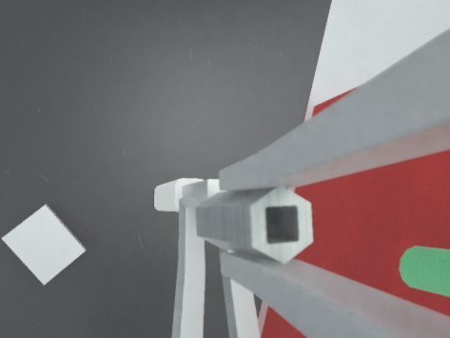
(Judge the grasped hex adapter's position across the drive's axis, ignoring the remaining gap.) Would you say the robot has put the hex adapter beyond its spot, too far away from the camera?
No

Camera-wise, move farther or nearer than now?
Farther

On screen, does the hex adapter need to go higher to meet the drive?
Yes

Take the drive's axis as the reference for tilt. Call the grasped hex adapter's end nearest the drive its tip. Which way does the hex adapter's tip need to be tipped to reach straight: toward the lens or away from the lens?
Away from the lens, by 2°.

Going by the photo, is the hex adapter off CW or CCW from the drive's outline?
It's off 4° CCW.

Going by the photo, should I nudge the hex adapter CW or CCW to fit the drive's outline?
Nudge it 4° CW.

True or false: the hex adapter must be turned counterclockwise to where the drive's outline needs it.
False
